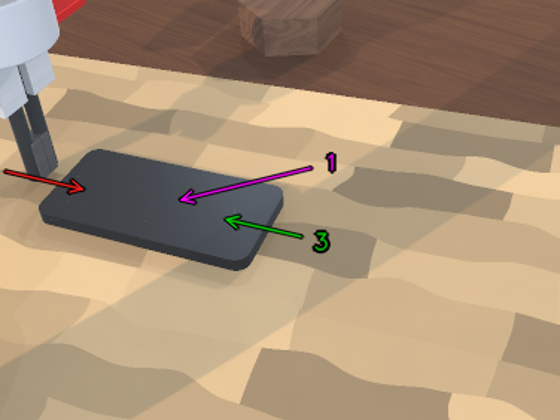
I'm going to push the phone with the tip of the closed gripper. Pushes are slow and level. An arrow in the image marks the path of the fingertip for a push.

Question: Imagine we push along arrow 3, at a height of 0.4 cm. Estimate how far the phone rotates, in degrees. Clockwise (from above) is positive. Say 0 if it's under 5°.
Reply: 0
